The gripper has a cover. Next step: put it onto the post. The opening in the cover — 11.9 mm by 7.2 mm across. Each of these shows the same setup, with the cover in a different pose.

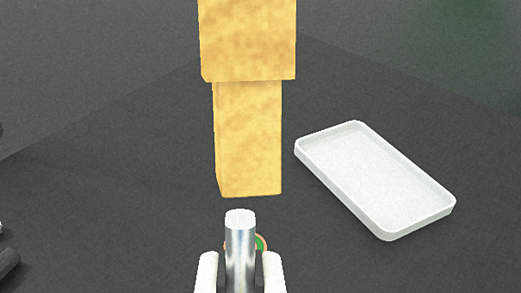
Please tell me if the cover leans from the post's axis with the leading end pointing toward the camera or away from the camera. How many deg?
toward, 4°

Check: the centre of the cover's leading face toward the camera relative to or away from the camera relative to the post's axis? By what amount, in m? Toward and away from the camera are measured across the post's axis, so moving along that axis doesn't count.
toward, 0.0013 m

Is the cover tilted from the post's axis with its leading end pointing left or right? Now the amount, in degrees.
right, 1°

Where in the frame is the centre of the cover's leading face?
(246, 185)

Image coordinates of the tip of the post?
(240, 218)

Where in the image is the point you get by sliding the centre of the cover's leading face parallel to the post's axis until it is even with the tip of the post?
(246, 221)

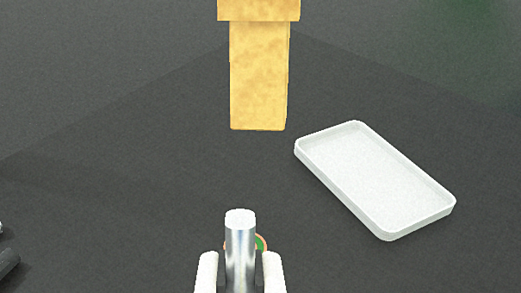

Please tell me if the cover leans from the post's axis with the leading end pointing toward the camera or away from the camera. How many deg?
0°

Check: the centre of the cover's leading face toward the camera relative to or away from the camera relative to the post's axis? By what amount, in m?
away, 0.0132 m

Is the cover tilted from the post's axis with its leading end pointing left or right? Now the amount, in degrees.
0°

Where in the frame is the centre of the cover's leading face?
(259, 122)

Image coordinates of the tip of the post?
(240, 218)

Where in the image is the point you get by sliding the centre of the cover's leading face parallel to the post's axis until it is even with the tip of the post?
(258, 196)

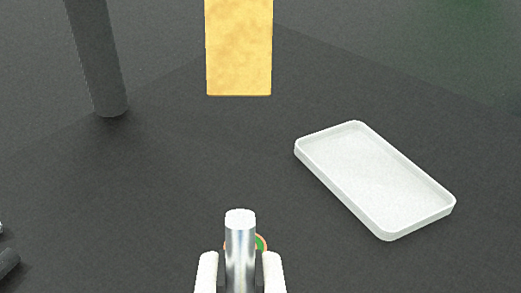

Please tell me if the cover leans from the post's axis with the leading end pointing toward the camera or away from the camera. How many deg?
0°

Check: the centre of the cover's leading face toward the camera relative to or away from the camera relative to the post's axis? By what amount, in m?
away, 0.0001 m

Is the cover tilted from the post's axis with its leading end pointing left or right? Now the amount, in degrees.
0°

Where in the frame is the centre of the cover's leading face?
(238, 89)

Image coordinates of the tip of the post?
(240, 218)

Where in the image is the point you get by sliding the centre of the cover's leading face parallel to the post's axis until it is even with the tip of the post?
(239, 218)

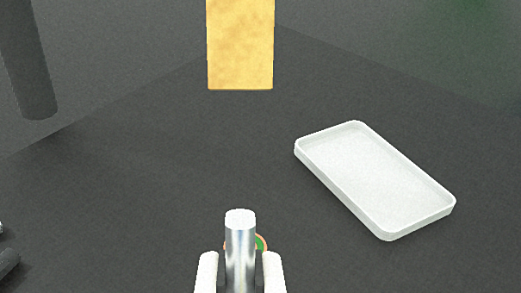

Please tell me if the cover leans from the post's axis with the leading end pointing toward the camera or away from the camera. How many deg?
0°

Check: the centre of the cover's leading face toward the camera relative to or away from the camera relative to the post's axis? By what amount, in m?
0.0000 m

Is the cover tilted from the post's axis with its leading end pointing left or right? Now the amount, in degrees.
0°

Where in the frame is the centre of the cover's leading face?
(240, 83)

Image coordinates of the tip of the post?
(240, 218)

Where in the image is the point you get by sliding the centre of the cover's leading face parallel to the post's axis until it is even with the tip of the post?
(240, 218)

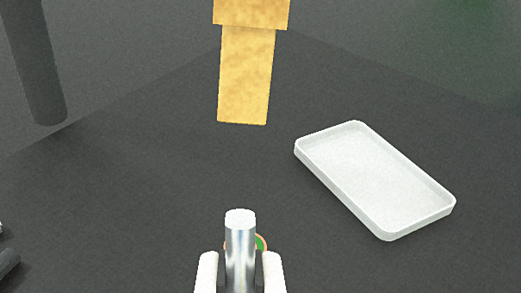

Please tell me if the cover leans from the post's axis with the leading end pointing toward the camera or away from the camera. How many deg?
away, 5°

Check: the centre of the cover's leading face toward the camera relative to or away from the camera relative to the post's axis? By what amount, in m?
away, 0.0245 m

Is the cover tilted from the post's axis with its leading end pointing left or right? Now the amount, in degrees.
left, 5°

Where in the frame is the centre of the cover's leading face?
(241, 113)

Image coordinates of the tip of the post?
(240, 218)

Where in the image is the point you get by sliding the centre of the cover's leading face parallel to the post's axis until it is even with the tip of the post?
(241, 181)

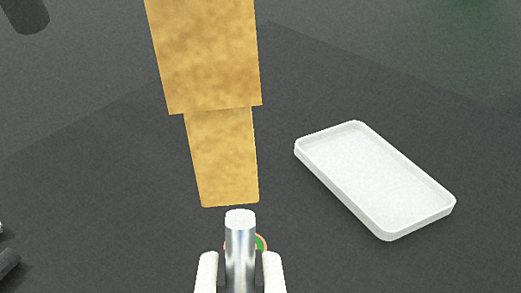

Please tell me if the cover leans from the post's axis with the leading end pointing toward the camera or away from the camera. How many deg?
away, 17°

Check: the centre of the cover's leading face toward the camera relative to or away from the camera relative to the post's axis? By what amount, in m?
away, 0.0001 m

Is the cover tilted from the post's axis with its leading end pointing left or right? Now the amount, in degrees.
right, 6°

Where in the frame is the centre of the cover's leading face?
(230, 181)

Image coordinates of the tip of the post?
(240, 218)

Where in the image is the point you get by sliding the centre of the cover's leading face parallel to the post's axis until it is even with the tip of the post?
(230, 218)

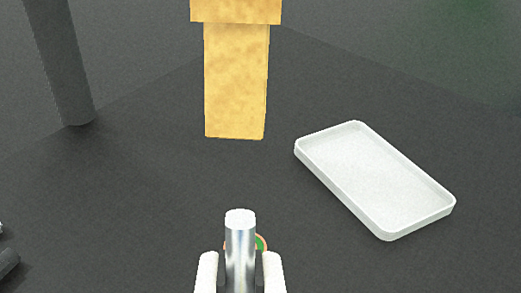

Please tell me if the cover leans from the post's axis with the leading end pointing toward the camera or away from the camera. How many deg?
away, 5°

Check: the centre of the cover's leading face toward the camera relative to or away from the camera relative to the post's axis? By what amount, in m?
away, 0.0055 m

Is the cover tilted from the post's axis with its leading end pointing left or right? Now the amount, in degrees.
left, 1°

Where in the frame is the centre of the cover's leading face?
(236, 126)

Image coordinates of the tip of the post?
(240, 218)

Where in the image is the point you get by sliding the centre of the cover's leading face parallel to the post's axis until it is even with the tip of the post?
(237, 209)

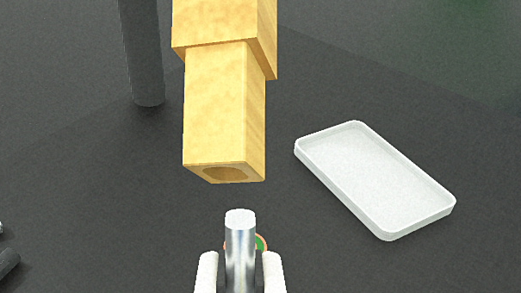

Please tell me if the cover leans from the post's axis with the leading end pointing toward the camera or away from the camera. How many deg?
toward, 31°

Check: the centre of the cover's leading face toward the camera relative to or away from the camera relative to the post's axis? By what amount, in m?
toward, 0.0098 m

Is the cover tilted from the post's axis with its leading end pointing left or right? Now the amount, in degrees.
left, 1°

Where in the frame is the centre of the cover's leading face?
(226, 174)

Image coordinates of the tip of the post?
(240, 218)

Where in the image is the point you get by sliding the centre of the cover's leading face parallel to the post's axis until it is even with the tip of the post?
(226, 239)
